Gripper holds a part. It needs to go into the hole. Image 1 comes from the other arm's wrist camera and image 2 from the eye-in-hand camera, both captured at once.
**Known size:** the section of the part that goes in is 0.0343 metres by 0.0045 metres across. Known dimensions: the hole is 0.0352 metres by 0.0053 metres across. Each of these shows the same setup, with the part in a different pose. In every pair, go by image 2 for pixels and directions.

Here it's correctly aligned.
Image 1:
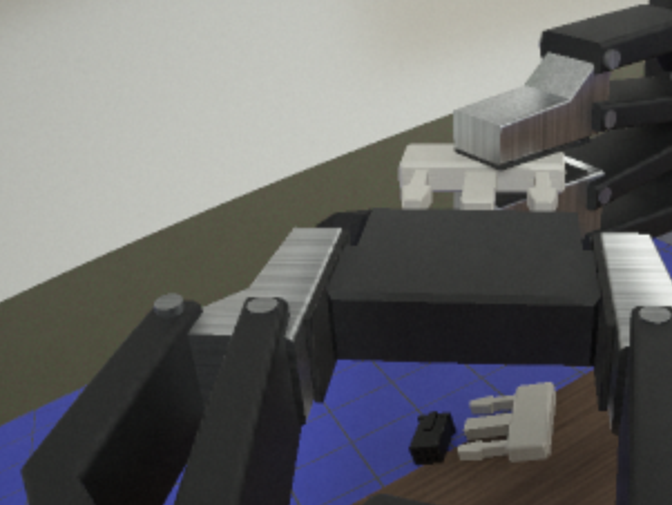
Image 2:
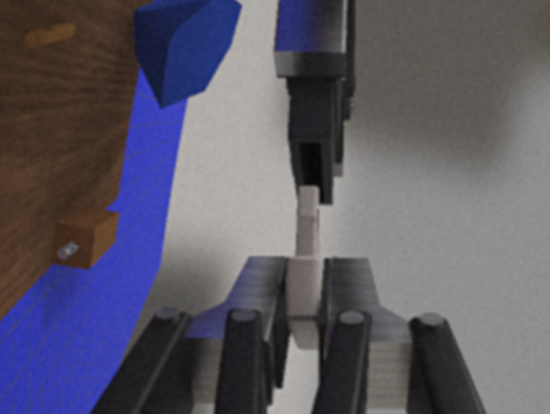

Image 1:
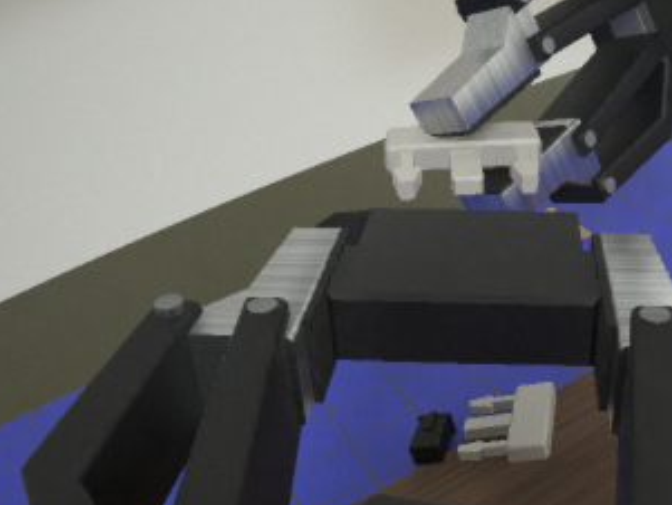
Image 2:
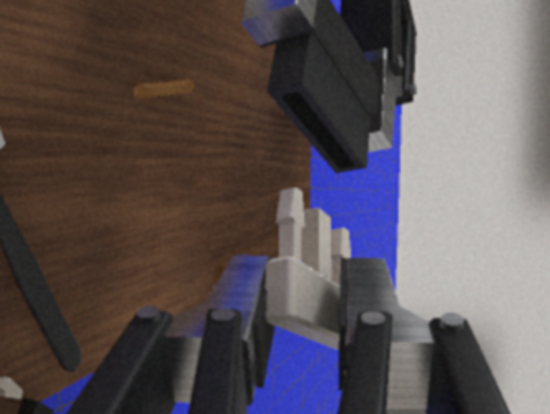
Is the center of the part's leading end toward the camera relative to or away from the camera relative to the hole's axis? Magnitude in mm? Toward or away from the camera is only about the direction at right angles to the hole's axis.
2.3 mm away

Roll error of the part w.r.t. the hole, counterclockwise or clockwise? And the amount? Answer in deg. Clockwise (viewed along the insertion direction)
1° clockwise

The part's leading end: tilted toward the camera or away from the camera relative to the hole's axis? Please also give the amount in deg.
5° toward

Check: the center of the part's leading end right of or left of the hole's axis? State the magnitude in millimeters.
1.4 mm right

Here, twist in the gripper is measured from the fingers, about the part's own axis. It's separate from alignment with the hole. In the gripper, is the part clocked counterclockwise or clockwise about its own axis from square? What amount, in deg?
24° counterclockwise

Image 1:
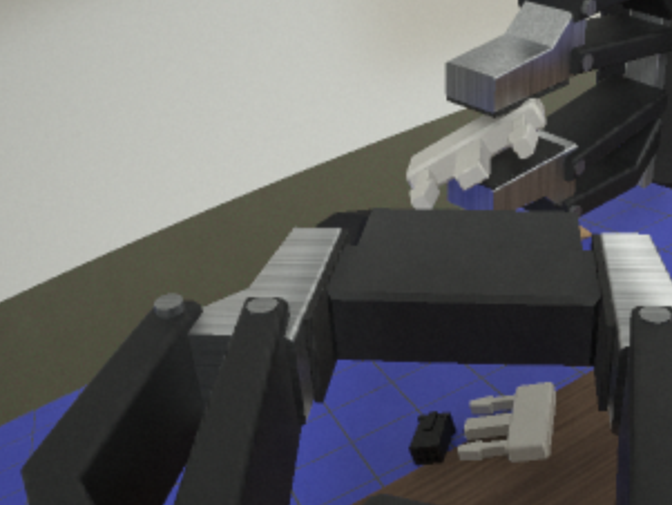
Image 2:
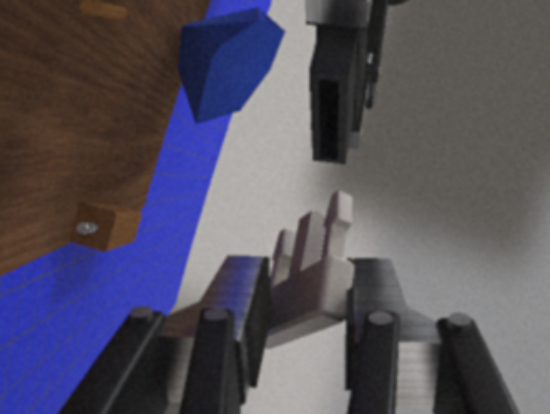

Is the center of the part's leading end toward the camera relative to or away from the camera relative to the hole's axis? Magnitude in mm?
2.3 mm away

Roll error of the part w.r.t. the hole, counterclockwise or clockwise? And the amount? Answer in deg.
32° clockwise

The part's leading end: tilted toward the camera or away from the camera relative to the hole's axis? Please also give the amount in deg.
1° toward

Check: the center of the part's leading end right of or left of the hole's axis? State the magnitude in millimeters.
0.5 mm right

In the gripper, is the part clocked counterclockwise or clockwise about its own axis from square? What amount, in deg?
32° clockwise

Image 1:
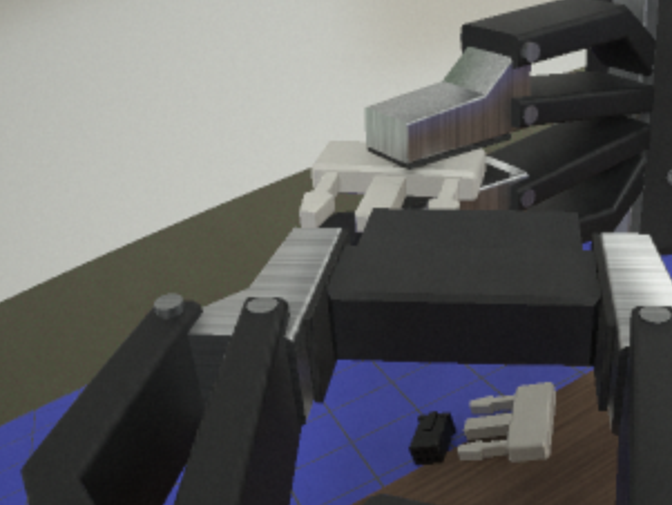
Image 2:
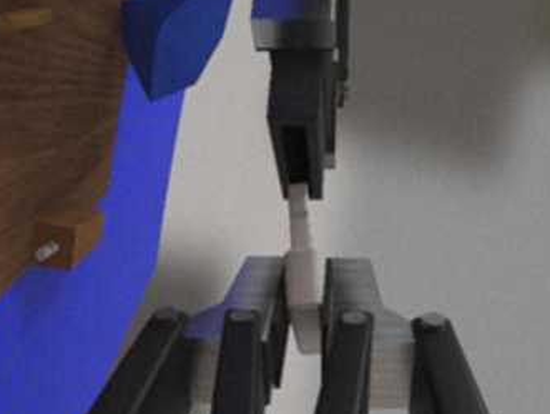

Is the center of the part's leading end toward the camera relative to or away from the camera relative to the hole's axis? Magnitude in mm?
21.3 mm away

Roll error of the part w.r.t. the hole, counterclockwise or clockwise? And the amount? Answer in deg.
0°

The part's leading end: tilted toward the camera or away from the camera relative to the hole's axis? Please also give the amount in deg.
6° away

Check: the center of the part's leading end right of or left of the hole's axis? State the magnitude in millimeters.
1.3 mm right

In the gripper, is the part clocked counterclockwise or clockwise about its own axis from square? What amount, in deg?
0°

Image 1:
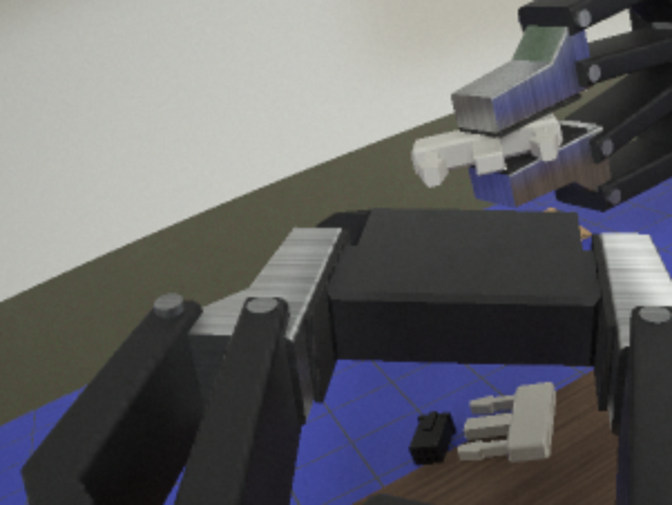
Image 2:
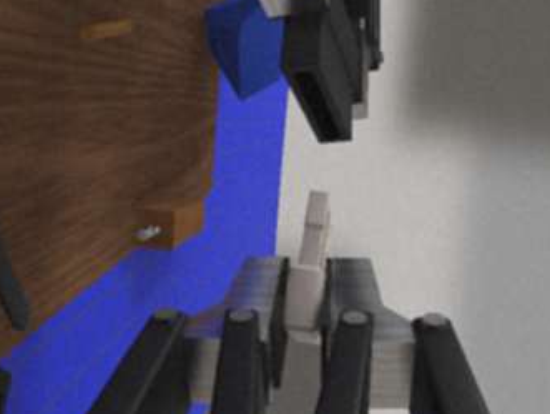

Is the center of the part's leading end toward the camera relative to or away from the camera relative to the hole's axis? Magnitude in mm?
2.4 mm toward

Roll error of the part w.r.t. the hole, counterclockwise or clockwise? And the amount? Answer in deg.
13° clockwise

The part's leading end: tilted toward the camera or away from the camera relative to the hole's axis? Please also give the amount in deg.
7° toward

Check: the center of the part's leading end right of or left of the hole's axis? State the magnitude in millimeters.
1.9 mm right

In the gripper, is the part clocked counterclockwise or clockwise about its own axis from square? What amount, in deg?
0°

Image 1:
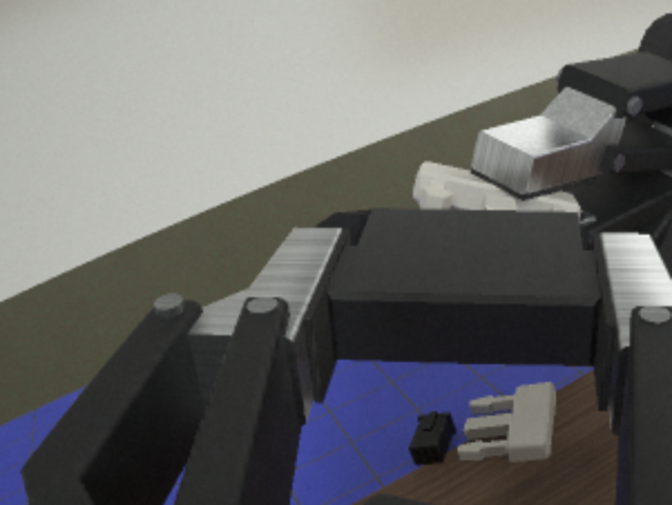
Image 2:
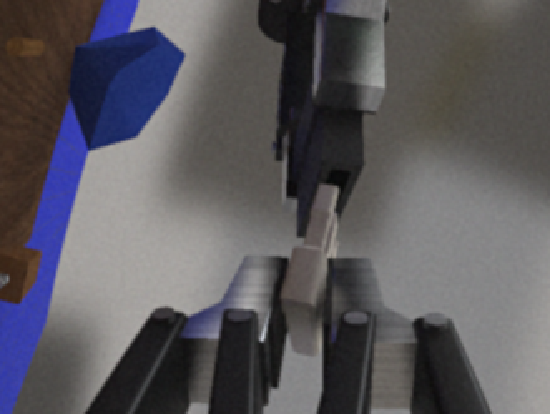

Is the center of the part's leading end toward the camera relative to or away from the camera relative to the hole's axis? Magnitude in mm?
4.7 mm toward

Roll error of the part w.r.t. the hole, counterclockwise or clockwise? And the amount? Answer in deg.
12° counterclockwise

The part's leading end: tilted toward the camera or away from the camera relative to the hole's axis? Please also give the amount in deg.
1° toward

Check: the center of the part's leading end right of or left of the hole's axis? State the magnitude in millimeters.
0.7 mm right

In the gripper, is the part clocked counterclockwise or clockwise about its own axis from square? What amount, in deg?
0°
